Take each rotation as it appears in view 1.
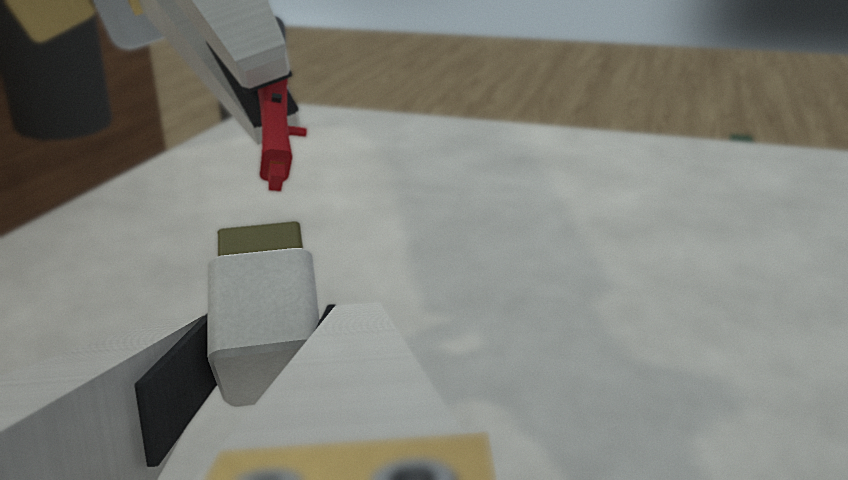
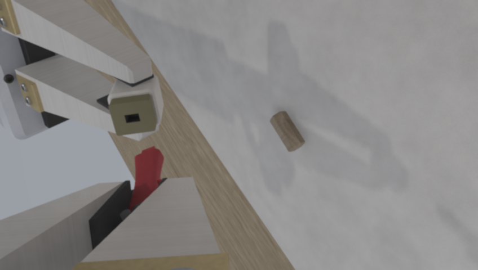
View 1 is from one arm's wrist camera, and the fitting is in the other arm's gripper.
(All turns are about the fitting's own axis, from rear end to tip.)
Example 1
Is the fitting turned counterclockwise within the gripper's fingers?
No
